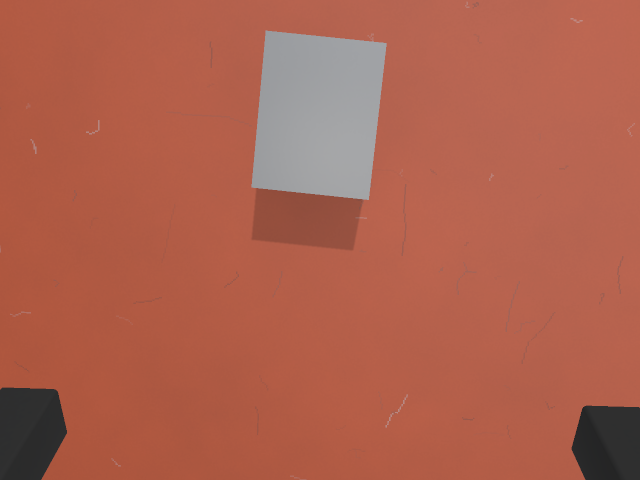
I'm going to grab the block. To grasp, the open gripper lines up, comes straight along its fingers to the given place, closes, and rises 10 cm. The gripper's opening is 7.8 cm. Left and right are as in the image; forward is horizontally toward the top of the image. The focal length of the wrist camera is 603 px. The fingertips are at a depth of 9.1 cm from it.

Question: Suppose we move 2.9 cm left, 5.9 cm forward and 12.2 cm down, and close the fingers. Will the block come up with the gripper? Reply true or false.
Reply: false

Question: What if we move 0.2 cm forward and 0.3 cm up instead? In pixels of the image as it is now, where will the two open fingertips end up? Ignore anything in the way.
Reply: (51, 405) and (586, 422)

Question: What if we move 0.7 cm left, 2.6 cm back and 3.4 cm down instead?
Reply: (106, 466) and (473, 478)

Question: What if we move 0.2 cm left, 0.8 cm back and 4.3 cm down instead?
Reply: (140, 371) and (487, 381)

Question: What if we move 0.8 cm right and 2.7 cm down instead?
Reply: (165, 358) and (563, 370)
